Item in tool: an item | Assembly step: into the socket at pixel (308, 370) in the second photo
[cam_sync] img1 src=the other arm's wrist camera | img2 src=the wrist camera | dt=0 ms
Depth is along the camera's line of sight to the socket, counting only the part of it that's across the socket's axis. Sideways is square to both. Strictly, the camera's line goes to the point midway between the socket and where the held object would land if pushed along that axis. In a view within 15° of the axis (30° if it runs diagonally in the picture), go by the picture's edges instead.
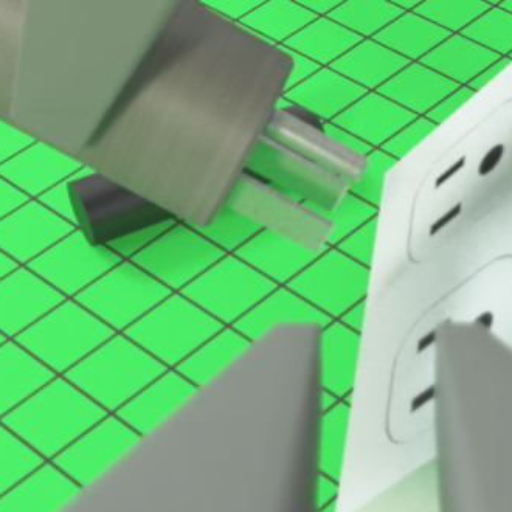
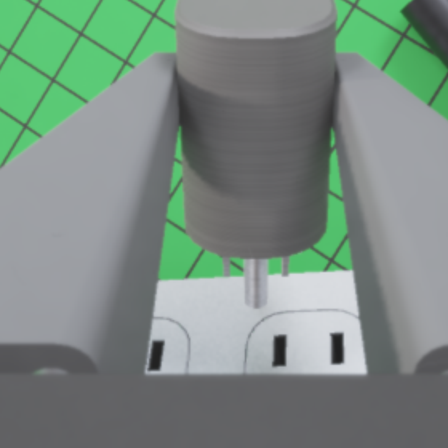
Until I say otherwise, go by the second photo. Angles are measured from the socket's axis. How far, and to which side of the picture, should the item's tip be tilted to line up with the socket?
11° to the right
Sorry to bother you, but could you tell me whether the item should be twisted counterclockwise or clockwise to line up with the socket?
Clockwise
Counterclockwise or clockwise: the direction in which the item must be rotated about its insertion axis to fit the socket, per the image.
clockwise
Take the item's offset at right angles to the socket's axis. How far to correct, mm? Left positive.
-6.8 mm
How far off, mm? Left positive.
6.8 mm
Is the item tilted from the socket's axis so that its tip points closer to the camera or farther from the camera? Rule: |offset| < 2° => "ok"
closer
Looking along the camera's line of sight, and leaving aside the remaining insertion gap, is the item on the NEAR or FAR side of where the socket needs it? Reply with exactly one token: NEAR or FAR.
FAR
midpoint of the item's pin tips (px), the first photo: (347, 196)
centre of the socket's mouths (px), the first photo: (467, 178)
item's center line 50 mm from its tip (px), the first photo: (76, 49)
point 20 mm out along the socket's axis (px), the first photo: (378, 113)
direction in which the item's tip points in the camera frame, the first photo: [0.87, 0.46, 0.17]
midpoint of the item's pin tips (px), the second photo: (255, 283)
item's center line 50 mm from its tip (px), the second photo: (255, 73)
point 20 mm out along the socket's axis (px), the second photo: (297, 316)
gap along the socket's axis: 16.6 mm
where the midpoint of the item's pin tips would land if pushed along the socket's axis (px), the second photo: (267, 328)
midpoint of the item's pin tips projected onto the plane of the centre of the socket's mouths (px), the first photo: (421, 249)
